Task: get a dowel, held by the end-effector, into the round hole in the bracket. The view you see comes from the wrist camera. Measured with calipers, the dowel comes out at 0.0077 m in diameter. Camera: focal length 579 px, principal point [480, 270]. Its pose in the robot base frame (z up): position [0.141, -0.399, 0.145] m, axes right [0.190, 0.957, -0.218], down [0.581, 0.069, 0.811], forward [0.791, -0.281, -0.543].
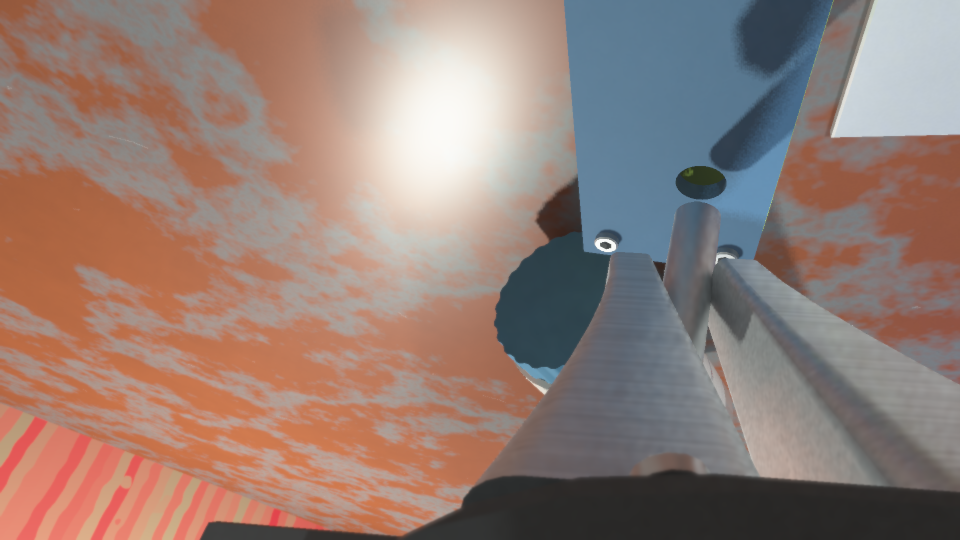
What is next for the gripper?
It's lined up and straight, so guide it straight in.

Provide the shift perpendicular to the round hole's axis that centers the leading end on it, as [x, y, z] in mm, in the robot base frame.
[-0.1, -0.4, 0.0]

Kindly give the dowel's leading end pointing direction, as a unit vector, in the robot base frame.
[0.00, 0.09, -1.00]

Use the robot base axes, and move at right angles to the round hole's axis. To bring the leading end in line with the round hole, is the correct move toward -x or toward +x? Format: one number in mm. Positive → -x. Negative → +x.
0.1
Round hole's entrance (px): [700, 183]
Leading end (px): [698, 213]
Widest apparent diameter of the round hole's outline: 51 px
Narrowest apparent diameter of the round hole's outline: 34 px
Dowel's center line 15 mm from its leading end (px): [687, 281]
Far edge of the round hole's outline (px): [698, 199]
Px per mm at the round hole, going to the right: 5.8
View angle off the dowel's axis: 49°
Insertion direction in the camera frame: [0.31, -0.80, 0.51]
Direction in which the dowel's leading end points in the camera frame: [0.31, -0.80, 0.51]
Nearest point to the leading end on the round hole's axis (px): [696, 212]
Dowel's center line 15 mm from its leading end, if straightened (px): [687, 281]
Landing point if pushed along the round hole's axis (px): [702, 183]
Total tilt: 0°
